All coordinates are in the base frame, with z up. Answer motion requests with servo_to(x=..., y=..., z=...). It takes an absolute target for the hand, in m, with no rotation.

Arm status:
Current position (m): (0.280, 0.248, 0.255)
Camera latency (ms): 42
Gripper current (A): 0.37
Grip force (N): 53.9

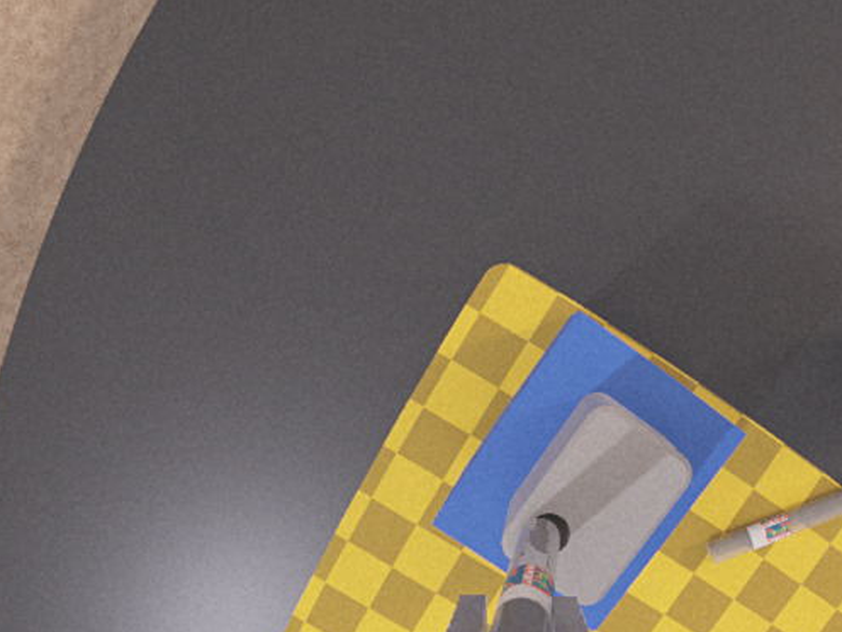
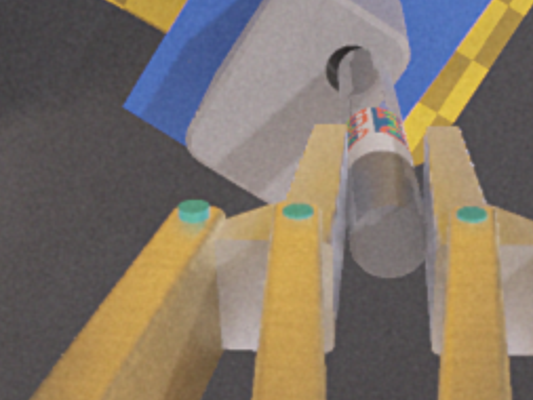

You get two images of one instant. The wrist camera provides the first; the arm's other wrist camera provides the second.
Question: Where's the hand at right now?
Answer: (0.280, 0.248, 0.255)

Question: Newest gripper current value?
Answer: 0.37 A

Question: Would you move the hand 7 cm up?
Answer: servo_to(x=0.280, y=0.248, z=0.325)
